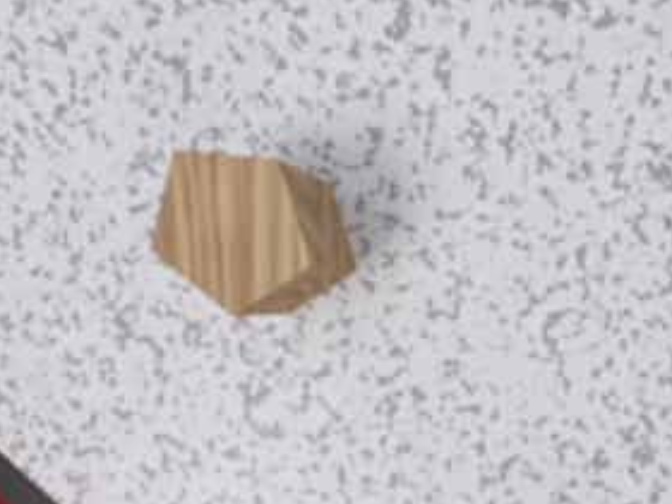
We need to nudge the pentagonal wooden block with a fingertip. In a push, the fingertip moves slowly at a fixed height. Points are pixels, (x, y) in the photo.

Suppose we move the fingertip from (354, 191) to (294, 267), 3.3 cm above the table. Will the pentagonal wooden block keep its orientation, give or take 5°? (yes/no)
no
